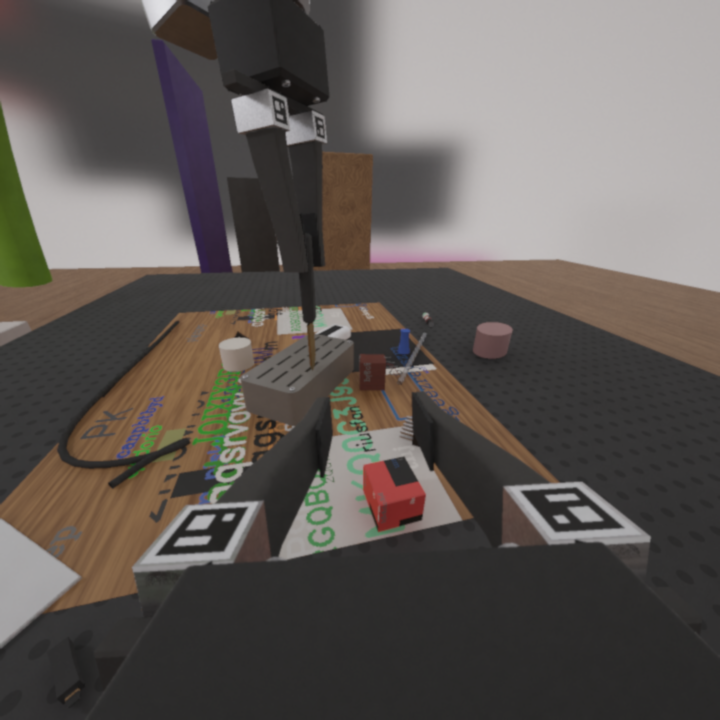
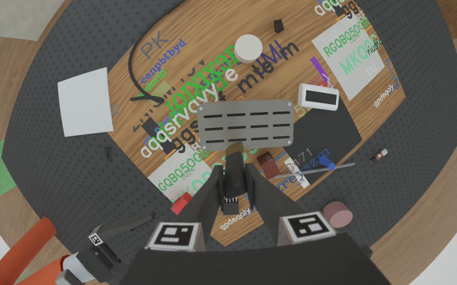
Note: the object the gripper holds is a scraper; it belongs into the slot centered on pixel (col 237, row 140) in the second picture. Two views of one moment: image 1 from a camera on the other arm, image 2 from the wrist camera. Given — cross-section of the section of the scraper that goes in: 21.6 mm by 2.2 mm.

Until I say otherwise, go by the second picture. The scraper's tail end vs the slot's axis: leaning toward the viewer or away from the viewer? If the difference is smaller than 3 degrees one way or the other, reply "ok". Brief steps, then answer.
If it were straight, the scraper would be seen about 16° from end-on
It's seen about 17° from end-on
Its tail end leans 17 - 16 = 1° away from the viewer, so its leading end points toward the viewer
Final answer: ok
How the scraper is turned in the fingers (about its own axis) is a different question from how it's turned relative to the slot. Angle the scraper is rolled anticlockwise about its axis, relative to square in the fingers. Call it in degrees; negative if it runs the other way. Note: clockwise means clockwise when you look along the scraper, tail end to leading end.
23
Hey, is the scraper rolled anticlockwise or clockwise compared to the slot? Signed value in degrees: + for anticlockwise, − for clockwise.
23
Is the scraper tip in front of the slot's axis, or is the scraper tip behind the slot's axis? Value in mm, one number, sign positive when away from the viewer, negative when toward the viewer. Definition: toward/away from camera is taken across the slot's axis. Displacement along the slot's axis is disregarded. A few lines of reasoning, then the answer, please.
The second picture: leading end at [234, 143], slot at [237, 140]
The first picture: leading end at [313, 367], slot at [312, 366]
Let g be the gap along the axis, d the offset away from the second picture's camera, and s the offset to the right in the second picture
s ≈ -4.9 mm
In the second picture it looks 3.8 mm out along the axis: 0.26 g + 0.96 d + 0.04 s = 3.8
In the first picture it looks -0.8 mm out along the axis: 0.89 g - 0.2 d + 0.42 s = -0.8
Solving: g = 2.2 mm, d = 3.6 mm
Final answer: 3.6
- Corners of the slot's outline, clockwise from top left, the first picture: [304, 371], [316, 361], [319, 362], [307, 372]
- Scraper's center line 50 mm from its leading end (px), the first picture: [309, 317]
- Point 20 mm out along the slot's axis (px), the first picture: [311, 347]
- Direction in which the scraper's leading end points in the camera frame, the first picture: [-0.01, 0.88, 0.48]
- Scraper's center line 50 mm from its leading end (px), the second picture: [234, 158]
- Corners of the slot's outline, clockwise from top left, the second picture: [228, 139], [246, 138], [246, 140], [228, 141]
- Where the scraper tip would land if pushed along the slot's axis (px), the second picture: [234, 143]
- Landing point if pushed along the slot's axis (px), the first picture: [313, 369]
